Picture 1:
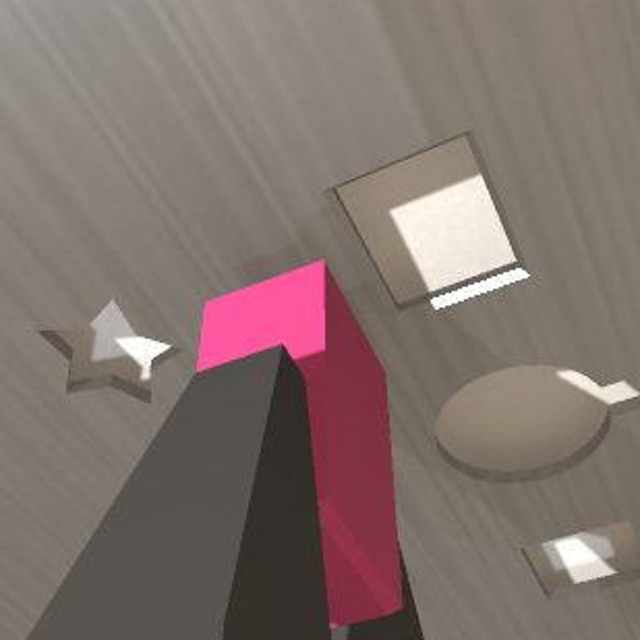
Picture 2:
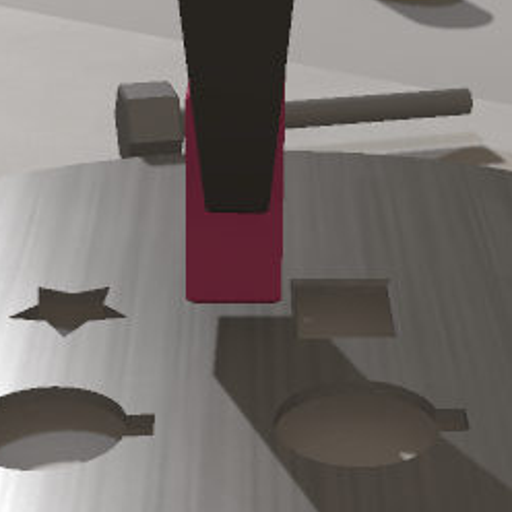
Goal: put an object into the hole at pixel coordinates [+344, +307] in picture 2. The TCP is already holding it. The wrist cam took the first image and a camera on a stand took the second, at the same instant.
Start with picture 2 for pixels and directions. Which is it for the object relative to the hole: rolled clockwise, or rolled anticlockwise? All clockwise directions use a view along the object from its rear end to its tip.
Clockwise

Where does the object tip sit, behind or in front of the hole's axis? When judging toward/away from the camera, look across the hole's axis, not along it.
In front

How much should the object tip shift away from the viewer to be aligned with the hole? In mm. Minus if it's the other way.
2.1
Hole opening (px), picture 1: [429, 235]
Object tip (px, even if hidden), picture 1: [298, 332]
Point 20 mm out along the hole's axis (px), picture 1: [450, 388]
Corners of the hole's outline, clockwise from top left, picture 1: [332, 194], [466, 139], [520, 272], [399, 316]
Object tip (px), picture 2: [235, 280]
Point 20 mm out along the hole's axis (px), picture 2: [349, 168]
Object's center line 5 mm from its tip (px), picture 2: [236, 245]
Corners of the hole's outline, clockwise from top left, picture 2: [295, 281], [386, 280], [396, 334], [298, 335]
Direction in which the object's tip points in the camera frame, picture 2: [-0.07, 0.92, 0.38]
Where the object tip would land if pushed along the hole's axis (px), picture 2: [235, 313]
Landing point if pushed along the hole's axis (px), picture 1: [299, 299]

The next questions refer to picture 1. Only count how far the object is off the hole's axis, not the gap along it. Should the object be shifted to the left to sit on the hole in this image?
No

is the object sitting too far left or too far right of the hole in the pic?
too far left
